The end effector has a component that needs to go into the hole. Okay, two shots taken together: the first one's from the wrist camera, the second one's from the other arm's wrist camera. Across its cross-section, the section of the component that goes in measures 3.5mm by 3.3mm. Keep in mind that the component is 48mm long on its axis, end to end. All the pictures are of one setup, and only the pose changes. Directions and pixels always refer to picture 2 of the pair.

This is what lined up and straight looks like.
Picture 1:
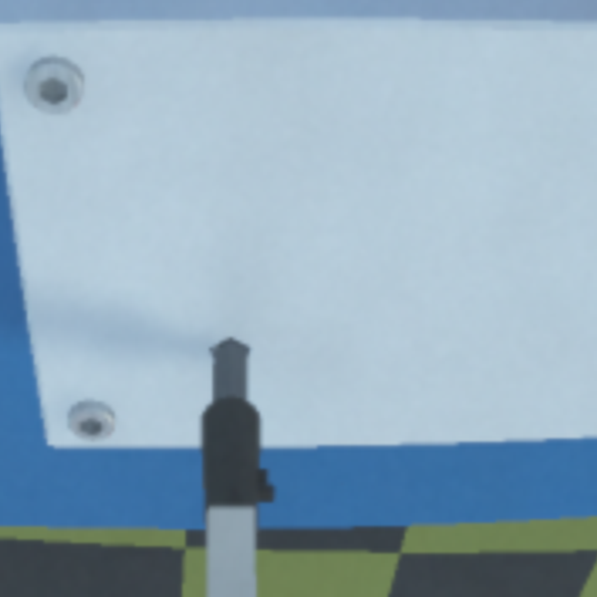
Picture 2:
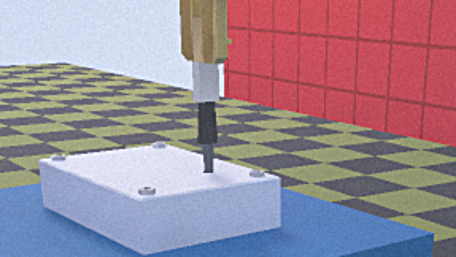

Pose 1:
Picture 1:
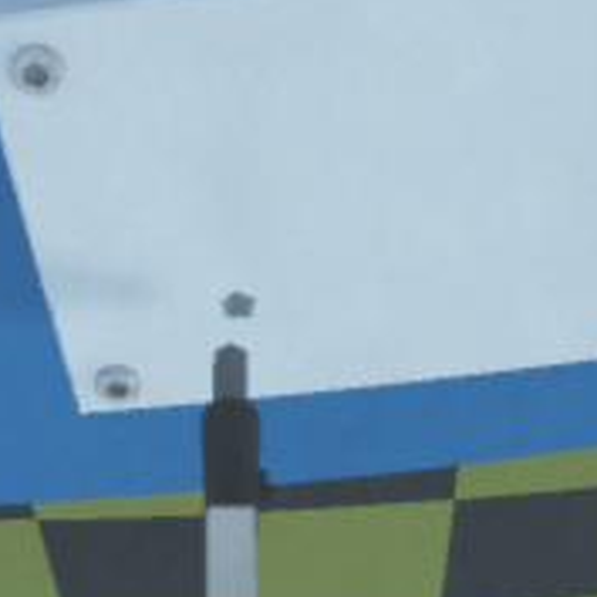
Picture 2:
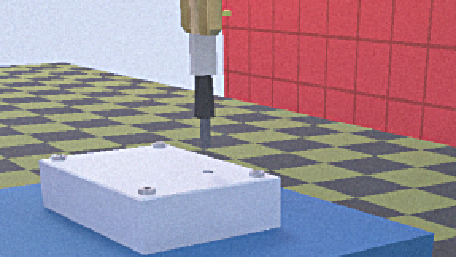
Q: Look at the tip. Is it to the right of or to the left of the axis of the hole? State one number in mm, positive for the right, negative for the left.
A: -0.7
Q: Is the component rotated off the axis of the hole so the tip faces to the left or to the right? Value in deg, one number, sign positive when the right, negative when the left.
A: 0.0
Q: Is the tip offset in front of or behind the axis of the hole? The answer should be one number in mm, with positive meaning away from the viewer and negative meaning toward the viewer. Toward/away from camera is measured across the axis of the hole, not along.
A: -1.3
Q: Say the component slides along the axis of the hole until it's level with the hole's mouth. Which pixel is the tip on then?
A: (206, 172)

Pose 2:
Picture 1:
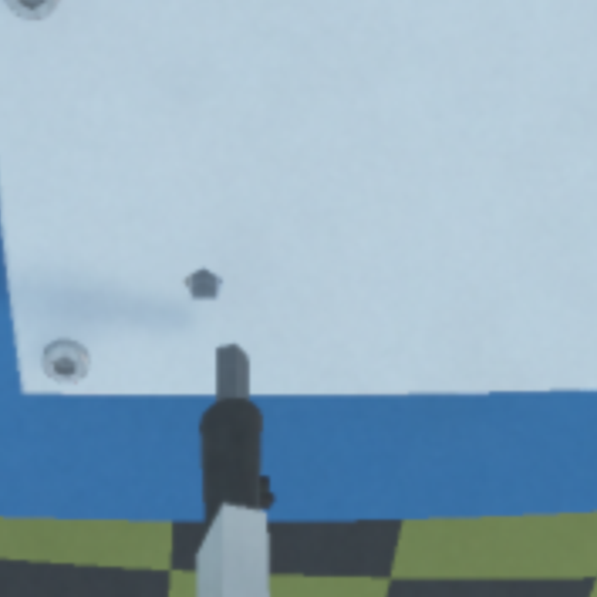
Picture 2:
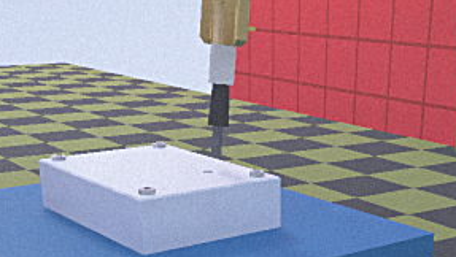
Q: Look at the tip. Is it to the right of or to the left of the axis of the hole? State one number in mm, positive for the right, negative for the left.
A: 2.8
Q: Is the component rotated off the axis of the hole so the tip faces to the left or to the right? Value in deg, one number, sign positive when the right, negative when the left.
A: -5.3
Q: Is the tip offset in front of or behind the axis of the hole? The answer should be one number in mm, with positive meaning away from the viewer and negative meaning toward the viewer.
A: 5.2
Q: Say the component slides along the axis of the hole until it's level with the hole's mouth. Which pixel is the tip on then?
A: (216, 168)

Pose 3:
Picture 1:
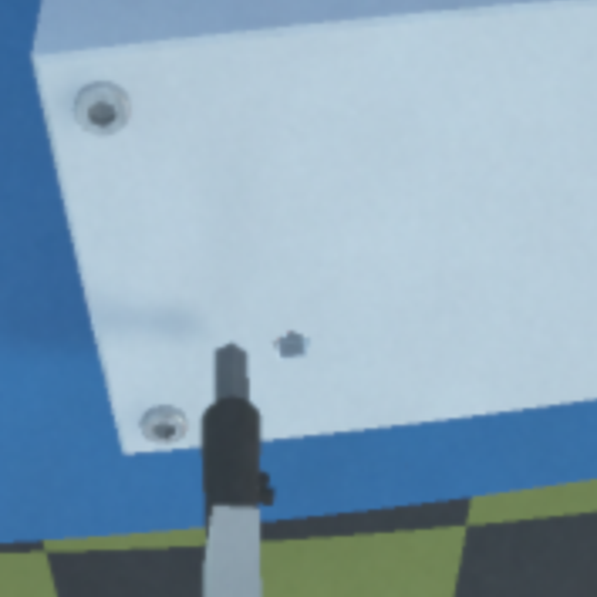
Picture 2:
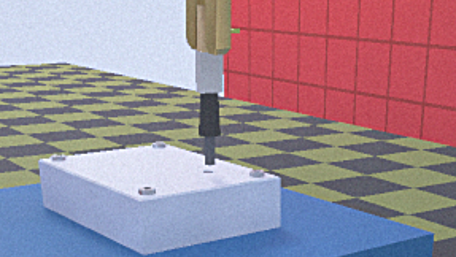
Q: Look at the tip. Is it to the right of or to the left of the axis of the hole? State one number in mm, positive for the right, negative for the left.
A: 0.5
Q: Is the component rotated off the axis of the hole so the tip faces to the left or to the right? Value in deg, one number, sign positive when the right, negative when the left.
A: -1.3
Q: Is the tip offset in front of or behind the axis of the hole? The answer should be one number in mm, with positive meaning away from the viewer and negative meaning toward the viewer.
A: -7.2
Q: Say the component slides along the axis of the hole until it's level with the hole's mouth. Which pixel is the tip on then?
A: (210, 176)
